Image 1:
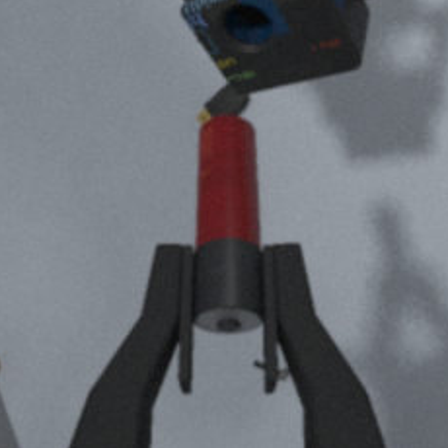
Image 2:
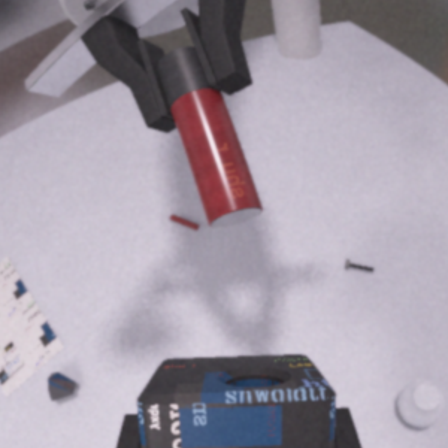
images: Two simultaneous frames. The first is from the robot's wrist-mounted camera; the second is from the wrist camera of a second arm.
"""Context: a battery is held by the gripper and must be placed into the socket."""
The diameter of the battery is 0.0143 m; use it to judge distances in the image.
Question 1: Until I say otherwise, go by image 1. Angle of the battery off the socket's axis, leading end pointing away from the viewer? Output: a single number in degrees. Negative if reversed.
+5
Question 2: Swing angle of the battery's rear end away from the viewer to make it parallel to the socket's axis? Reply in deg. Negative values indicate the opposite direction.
+5
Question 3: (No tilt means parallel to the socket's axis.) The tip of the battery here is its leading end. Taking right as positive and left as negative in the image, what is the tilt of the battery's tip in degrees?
-16°
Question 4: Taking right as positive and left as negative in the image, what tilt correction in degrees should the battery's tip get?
16°
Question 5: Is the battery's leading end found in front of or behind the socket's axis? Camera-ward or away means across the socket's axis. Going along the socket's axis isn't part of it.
behind
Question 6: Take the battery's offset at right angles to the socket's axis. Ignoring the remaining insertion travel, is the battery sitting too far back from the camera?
Yes.
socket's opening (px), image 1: (246, 28)
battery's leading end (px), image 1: (227, 133)
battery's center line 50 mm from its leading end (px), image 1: (228, 322)
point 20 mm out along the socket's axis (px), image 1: (227, 71)
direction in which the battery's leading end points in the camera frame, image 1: [0.04, -0.80, 0.60]
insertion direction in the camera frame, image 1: [0.33, -0.77, 0.55]
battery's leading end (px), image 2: (236, 218)
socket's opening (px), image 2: (254, 376)
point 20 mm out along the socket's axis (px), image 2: (252, 295)
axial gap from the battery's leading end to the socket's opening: 39.0 mm
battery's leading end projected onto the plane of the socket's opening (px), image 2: (241, 371)
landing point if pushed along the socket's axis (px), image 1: (264, 40)
